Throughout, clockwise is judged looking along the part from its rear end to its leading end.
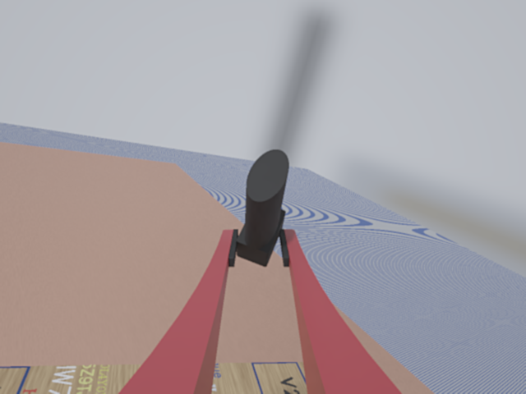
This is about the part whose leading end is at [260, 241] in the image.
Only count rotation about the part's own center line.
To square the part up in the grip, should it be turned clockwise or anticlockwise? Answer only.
anticlockwise
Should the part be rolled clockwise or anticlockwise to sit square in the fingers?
anticlockwise
